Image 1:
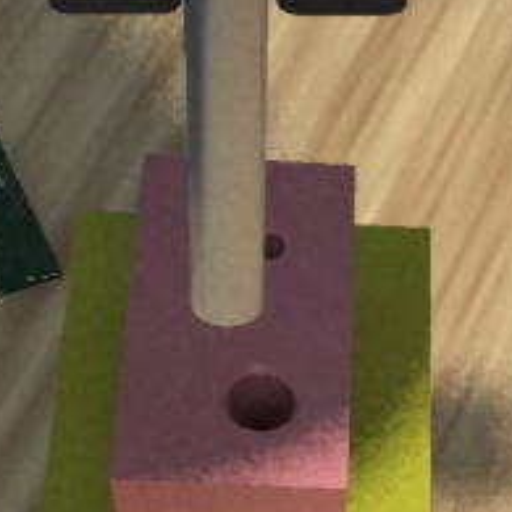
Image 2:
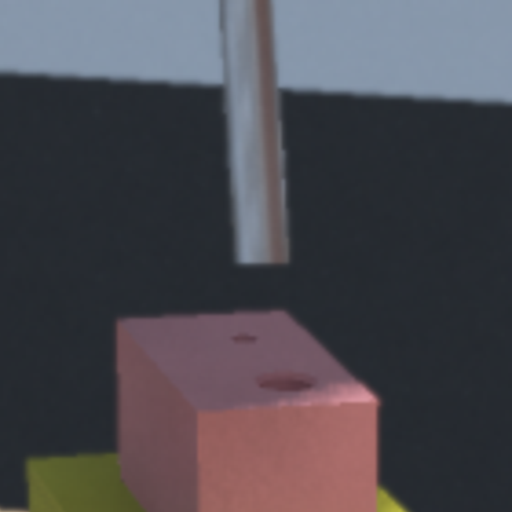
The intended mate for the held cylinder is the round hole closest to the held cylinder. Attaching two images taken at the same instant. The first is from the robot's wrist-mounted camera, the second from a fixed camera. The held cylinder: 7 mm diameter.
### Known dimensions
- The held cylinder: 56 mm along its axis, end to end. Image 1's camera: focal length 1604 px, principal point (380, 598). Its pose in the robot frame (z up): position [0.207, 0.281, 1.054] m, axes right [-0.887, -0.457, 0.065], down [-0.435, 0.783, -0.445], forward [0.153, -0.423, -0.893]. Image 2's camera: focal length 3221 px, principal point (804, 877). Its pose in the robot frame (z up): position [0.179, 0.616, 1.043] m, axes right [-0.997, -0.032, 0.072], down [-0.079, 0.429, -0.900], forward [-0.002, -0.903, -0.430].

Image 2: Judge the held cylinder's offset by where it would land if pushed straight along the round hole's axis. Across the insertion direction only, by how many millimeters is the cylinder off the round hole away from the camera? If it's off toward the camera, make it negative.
-1 mm

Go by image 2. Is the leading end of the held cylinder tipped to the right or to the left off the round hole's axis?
Right

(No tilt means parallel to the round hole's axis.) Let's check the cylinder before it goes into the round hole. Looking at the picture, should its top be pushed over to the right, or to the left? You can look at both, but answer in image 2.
Right

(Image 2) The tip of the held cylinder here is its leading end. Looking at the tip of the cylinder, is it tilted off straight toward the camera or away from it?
Toward

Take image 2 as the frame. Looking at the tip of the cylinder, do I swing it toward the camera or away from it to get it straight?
Away

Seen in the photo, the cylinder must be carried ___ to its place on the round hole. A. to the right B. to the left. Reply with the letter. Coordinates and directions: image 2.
A

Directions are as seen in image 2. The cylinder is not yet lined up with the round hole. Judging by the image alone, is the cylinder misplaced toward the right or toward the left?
Toward the left
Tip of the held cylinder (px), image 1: (226, 302)
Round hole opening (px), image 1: (261, 397)
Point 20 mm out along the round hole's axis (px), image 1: (260, 280)
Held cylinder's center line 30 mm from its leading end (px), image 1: (226, 14)
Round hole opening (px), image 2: (285, 381)
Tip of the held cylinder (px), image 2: (262, 263)
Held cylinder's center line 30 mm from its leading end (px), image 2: (247, 28)
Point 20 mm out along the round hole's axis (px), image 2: (286, 234)
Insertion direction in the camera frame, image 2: [-0.07, 0.90, 0.43]
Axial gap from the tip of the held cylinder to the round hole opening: 16 mm
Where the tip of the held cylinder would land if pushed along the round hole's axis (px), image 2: (262, 383)
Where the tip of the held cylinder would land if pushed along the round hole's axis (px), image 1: (230, 397)
